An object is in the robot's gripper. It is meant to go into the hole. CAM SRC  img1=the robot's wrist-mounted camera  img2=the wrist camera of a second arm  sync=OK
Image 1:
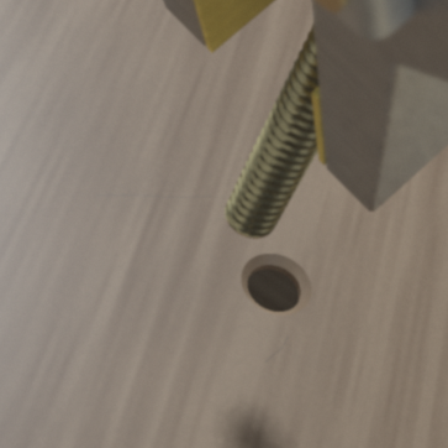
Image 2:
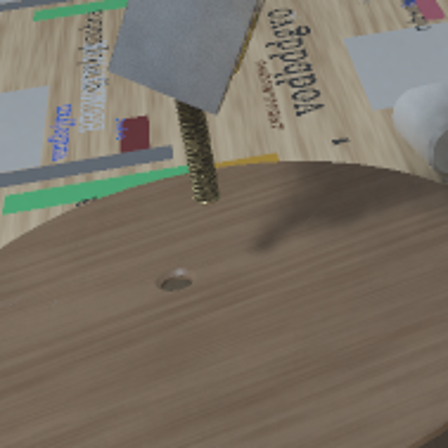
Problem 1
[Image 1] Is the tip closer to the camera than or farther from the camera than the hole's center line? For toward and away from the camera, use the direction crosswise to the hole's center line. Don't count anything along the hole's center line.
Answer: closer
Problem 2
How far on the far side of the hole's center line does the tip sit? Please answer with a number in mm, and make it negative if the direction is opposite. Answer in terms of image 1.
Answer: -10
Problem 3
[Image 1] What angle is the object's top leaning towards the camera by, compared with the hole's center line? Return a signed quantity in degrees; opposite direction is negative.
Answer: 1
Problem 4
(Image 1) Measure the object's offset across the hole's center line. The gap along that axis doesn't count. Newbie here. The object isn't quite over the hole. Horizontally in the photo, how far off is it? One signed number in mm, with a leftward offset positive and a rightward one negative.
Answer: +6 mm
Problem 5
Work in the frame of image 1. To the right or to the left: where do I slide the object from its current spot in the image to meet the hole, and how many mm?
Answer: To the right, 6 mm
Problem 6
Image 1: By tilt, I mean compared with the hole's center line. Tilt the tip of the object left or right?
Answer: Right
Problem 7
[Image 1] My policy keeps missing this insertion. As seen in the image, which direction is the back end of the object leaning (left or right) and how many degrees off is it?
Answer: Right, 2 degrees
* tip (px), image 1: [250, 217]
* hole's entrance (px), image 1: [276, 283]
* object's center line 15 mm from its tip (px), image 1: [294, 132]
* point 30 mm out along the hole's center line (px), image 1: [356, 132]
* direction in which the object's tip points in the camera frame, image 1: [-0.36, 0.54, 0.76]
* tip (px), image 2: [207, 199]
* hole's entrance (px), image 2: [176, 279]
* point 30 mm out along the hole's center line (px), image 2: [148, 161]
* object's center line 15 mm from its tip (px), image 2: [195, 135]
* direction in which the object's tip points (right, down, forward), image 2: [0.08, 0.86, 0.51]
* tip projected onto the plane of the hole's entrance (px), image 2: [224, 281]
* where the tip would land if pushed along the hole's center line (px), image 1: [203, 319]
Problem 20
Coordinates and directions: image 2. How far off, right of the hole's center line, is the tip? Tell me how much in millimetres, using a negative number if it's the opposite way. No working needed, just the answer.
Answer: 10
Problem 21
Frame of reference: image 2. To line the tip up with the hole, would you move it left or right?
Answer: left
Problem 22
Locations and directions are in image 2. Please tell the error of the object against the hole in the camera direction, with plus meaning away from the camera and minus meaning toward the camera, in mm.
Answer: -5 mm
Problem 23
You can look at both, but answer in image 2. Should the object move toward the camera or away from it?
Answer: away
